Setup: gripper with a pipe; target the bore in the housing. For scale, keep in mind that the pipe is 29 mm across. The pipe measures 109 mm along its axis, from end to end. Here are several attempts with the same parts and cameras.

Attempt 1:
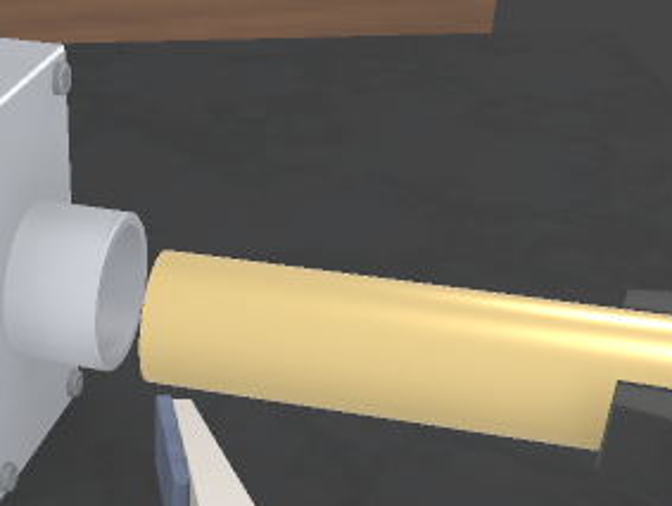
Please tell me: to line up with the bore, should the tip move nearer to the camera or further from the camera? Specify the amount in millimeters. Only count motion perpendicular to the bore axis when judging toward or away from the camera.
1.6 mm further
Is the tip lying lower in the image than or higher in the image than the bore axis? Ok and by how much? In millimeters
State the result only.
3.8 mm lower
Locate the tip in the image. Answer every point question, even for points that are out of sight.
x=157, y=316
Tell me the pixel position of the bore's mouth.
x=122, y=293
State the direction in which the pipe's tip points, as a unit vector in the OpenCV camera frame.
[-0.96, -0.17, 0.22]

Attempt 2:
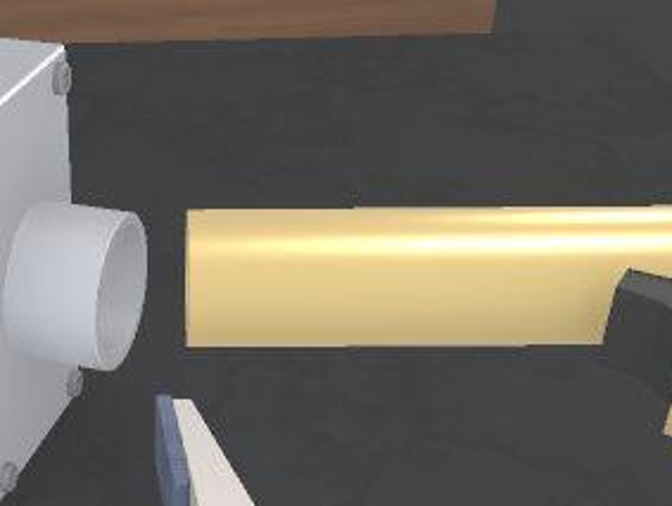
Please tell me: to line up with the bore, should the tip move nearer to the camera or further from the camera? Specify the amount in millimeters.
7.0 mm further
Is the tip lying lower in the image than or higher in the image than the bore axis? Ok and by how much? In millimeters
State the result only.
5.2 mm higher
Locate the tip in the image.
x=186, y=279
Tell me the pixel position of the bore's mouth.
x=122, y=293
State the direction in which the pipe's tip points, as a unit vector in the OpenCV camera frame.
[-1.00, 0.00, 0.01]

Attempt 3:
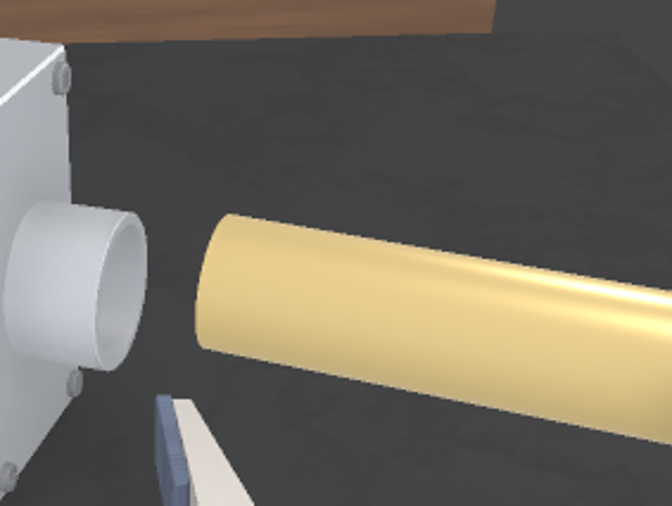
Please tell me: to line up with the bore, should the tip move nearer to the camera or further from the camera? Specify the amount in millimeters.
3.1 mm further
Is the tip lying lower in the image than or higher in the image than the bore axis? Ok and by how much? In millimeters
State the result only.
5.6 mm higher
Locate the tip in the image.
x=217, y=281
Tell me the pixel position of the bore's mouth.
x=122, y=293
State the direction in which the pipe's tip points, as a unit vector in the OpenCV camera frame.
[-0.93, -0.23, 0.28]

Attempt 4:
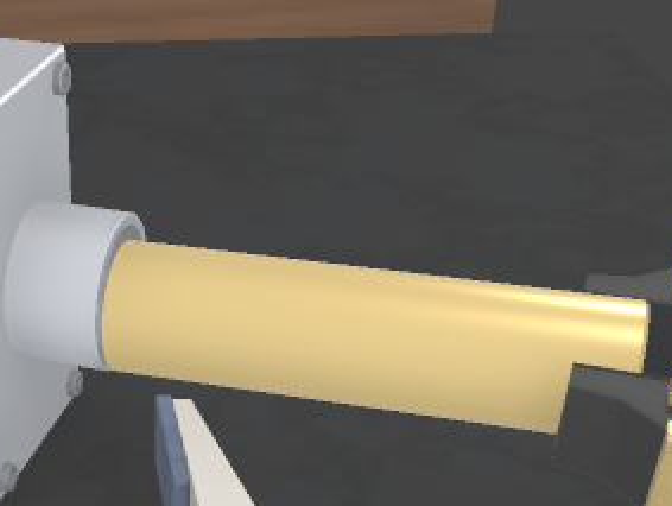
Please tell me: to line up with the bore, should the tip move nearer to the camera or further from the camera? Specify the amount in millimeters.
0.6 mm further
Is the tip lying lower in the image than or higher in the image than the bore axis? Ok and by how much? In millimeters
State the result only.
2.7 mm lower
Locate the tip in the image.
x=122, y=305
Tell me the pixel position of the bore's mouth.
x=122, y=293
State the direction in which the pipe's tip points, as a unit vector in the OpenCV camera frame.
[-0.95, -0.17, 0.25]

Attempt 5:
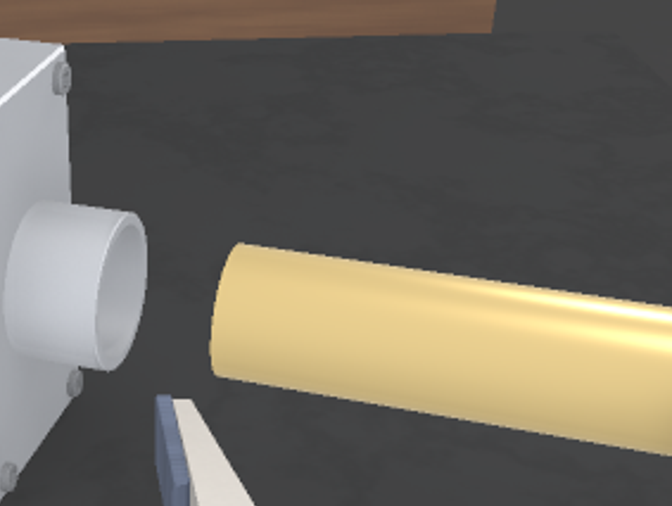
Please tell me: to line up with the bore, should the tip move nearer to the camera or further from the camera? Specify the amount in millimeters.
0.0 mm
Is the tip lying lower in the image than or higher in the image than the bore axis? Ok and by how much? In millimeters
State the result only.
0.0 mm
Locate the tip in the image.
x=229, y=310
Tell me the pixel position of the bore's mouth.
x=122, y=293
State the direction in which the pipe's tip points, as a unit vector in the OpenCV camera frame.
[-0.94, -0.20, 0.26]

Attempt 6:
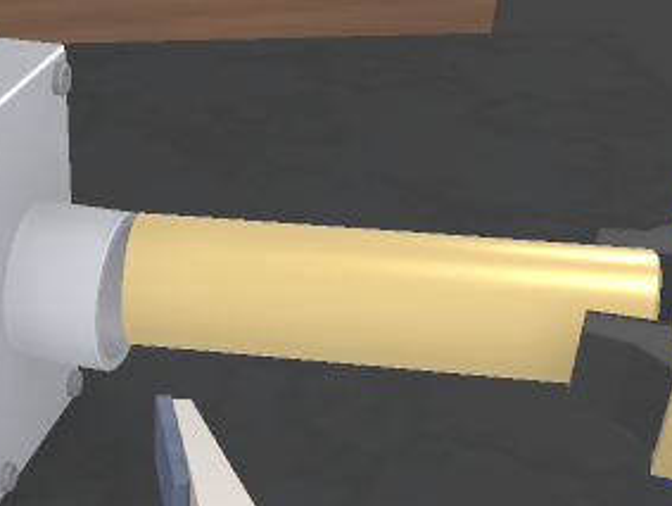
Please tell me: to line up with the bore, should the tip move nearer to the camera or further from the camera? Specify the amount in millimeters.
2.5 mm nearer
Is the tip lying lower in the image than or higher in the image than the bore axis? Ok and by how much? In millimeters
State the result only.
3.6 mm higher
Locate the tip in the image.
x=136, y=279
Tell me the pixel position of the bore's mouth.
x=122, y=293
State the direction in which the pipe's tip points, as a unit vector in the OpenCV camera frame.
[-0.98, -0.11, 0.18]
